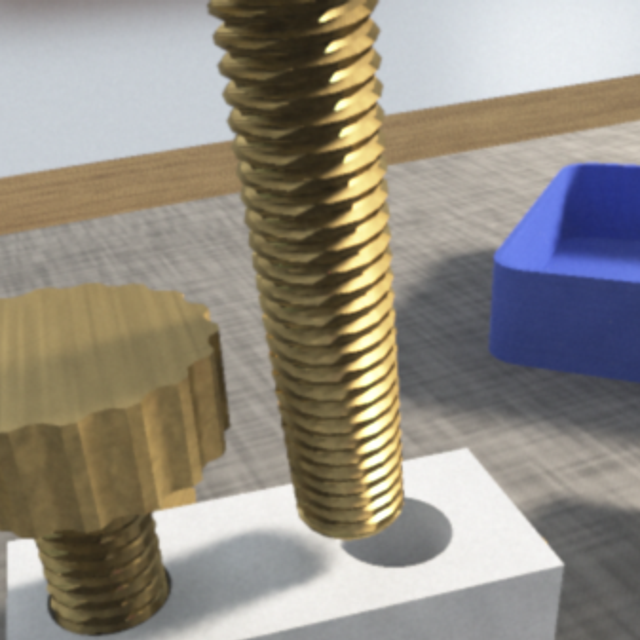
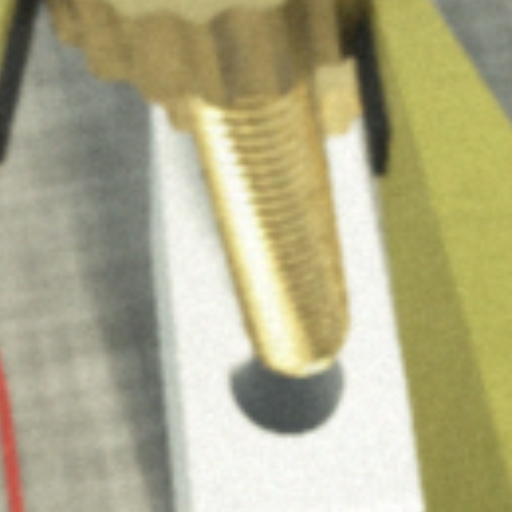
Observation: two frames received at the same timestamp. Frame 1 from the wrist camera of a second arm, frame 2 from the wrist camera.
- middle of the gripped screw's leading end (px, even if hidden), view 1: [350, 501]
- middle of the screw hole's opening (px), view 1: [393, 529]
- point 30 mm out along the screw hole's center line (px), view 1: [392, 343]
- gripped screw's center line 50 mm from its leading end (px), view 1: [312, 175]
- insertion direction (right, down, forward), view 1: [0.07, 0.84, 0.54]
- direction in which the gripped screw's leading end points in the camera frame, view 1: [0.13, 0.72, 0.68]
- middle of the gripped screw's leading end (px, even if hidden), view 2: [298, 325]
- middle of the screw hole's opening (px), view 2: [286, 378]
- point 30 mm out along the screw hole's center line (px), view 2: [303, 291]
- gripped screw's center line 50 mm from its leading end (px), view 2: [257, 124]
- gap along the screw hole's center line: 5 mm
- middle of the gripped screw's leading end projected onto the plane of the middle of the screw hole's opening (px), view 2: [295, 339]
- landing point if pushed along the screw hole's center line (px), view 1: [351, 529]
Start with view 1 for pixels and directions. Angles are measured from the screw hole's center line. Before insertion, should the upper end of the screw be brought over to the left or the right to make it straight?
right
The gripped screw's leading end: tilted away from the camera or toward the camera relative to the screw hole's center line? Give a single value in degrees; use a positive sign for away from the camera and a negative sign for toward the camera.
11
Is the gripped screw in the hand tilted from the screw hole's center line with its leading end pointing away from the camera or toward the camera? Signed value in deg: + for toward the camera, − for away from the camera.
-11
